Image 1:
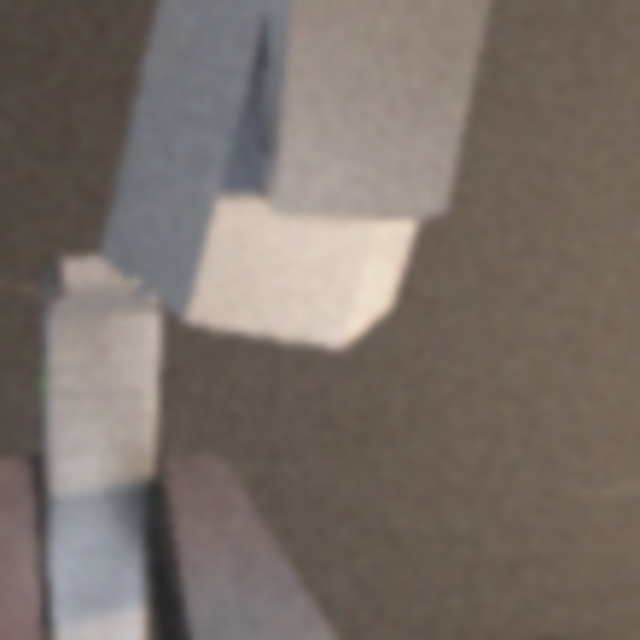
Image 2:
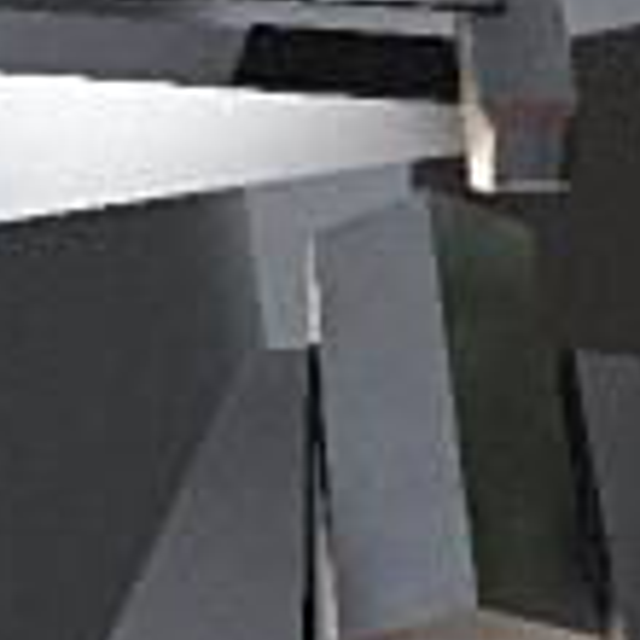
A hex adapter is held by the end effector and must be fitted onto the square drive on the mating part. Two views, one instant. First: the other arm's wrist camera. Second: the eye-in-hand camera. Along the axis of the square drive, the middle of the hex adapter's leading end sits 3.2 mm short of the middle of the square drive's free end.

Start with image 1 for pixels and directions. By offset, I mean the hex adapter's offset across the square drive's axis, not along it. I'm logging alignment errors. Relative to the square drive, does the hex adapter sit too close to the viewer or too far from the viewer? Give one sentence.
It sits too close to the viewer.
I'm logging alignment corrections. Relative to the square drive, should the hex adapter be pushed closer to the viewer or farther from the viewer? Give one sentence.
It should be pushed farther from the viewer.
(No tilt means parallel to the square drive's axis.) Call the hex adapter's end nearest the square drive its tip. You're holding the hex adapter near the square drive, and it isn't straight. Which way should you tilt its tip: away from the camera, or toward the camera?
away
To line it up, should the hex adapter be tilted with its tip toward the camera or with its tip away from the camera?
Tilt it 4.5° with its tip away from the camera.
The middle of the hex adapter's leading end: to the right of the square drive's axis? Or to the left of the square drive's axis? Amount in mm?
11.6 mm right
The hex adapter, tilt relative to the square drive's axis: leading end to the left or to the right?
Left
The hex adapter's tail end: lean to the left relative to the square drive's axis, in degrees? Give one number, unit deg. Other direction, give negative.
-10.3
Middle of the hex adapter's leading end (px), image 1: (245, 285)
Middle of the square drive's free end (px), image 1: (100, 272)
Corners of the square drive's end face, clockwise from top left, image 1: (51, 253), (142, 252), (151, 292), (56, 293)
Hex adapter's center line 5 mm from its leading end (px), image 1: (261, 226)
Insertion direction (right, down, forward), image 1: [0.02, 0.87, 0.49]
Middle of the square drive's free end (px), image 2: (526, 157)
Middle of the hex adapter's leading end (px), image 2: (417, 269)
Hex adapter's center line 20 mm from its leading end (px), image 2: (437, 446)
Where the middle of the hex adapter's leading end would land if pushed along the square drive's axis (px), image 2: (416, 248)
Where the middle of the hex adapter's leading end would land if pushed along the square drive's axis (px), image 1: (242, 322)
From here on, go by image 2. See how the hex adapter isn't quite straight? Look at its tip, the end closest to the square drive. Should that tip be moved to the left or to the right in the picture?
Right
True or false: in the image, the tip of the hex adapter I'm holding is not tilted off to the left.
False
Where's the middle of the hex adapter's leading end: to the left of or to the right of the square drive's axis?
Left
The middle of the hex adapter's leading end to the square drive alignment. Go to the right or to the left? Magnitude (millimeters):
11.0 mm right
